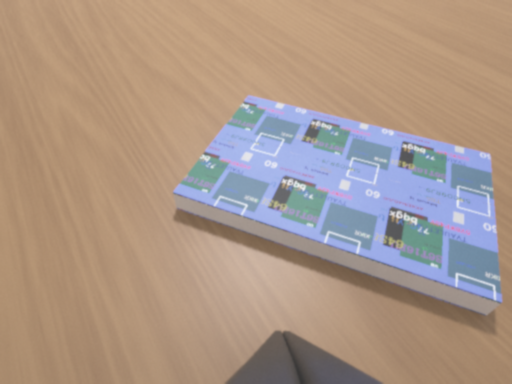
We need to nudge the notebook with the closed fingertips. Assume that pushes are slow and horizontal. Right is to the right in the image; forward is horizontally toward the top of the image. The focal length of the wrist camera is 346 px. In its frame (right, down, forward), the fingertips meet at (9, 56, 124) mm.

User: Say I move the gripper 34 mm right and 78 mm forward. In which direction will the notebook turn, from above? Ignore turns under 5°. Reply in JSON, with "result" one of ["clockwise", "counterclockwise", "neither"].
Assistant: {"result": "neither"}
